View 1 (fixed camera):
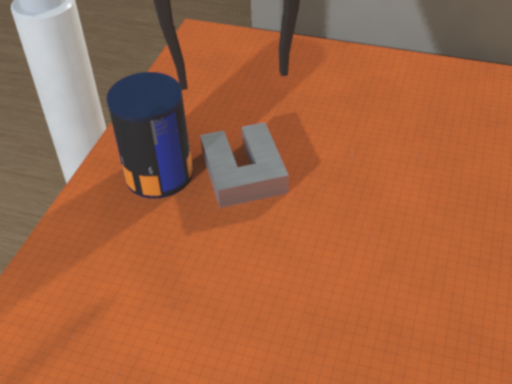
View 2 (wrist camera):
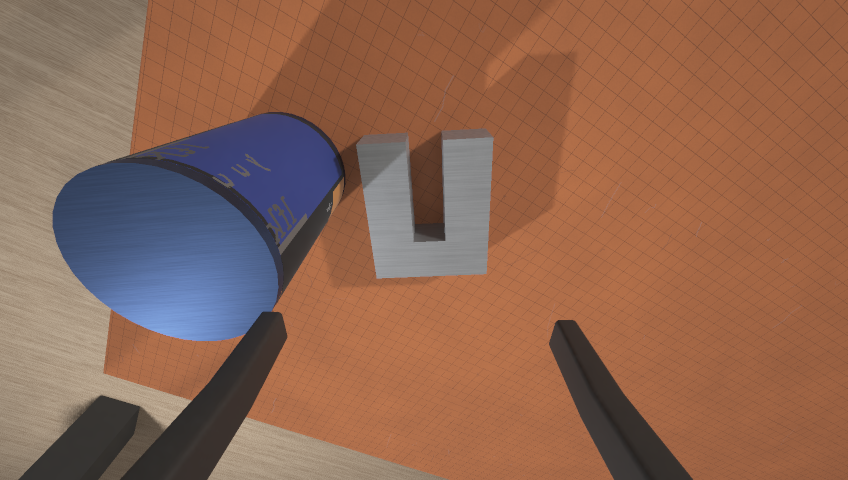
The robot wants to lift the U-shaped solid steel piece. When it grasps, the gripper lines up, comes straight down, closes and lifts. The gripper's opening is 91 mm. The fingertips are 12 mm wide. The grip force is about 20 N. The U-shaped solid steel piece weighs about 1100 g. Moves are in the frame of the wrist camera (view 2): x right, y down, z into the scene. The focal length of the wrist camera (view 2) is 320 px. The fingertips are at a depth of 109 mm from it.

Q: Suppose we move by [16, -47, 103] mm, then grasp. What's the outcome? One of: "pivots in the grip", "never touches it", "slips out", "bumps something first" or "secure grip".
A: bumps something first
